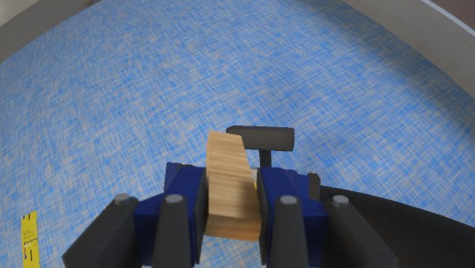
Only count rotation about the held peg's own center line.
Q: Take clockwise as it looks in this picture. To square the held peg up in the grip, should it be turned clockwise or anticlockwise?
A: Anticlockwise
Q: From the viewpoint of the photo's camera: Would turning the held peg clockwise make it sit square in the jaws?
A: No
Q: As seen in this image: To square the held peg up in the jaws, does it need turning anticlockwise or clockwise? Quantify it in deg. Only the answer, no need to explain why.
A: 11° anticlockwise
